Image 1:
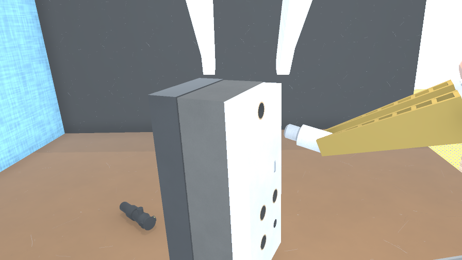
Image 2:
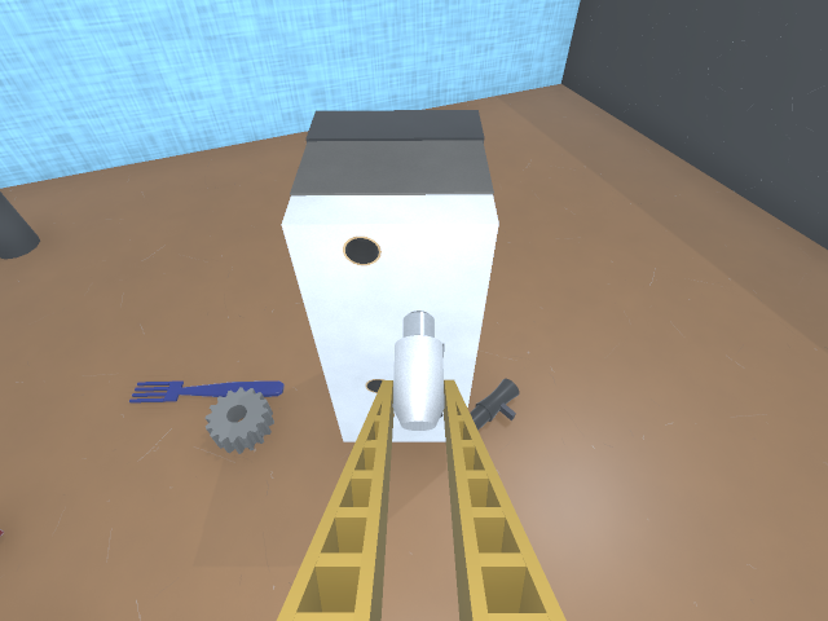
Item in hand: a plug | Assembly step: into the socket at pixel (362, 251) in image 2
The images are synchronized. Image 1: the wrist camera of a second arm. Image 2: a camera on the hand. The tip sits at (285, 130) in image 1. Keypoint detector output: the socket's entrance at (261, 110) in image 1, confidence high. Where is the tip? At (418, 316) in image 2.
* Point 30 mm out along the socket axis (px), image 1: (295, 113)
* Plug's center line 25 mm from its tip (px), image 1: (312, 138)
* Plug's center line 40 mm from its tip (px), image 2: (418, 409)
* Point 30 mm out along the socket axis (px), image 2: (355, 306)
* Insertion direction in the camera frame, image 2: [0.00, -0.74, 0.67]
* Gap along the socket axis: 14 mm
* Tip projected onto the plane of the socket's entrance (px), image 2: (418, 291)
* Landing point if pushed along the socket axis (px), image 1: (270, 128)

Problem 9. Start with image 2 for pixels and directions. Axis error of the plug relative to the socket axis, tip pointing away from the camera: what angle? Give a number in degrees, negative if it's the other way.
-11

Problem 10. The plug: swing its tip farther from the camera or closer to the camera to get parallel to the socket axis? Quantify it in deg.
Farther, 11°

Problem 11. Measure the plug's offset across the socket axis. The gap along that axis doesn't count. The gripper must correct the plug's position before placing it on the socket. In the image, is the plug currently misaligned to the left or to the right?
To the right

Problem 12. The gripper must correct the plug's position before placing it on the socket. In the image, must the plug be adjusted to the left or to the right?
To the left

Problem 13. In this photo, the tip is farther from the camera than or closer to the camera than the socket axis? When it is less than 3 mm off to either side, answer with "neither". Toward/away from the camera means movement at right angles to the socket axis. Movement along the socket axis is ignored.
Farther

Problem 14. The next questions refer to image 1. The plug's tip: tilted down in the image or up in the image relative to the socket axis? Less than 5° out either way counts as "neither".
Up

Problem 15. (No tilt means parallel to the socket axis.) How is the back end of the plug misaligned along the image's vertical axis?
Tilted down
